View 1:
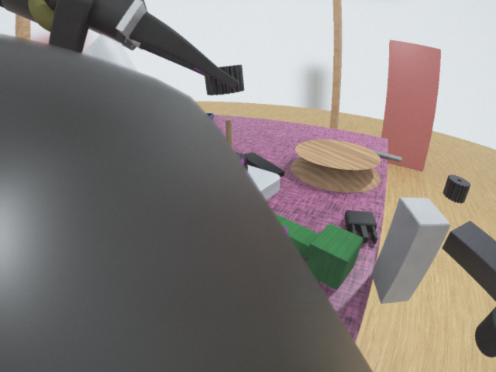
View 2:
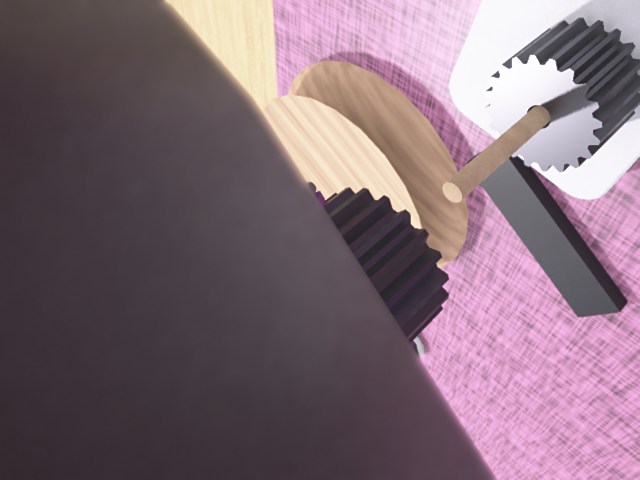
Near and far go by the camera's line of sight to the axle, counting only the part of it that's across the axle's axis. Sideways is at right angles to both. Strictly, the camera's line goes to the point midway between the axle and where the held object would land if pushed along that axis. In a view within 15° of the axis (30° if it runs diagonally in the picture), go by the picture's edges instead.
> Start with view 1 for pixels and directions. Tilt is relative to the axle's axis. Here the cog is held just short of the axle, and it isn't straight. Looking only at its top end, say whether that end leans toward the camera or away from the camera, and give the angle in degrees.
Toward the camera, 2.4°
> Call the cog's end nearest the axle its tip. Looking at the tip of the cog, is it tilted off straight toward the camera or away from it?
Away
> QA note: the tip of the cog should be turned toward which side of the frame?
Left
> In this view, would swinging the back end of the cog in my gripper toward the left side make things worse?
Yes
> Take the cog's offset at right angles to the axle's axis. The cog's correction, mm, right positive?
1 mm
